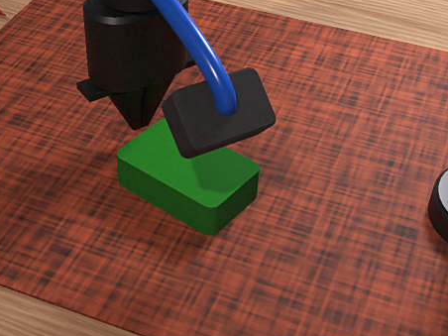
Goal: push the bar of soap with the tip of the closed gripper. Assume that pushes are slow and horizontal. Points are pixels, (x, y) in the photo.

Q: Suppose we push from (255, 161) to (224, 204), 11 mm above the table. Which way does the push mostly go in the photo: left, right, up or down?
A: down

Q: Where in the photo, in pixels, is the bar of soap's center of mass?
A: (187, 174)

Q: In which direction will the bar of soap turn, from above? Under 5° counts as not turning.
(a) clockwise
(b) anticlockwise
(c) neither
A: a
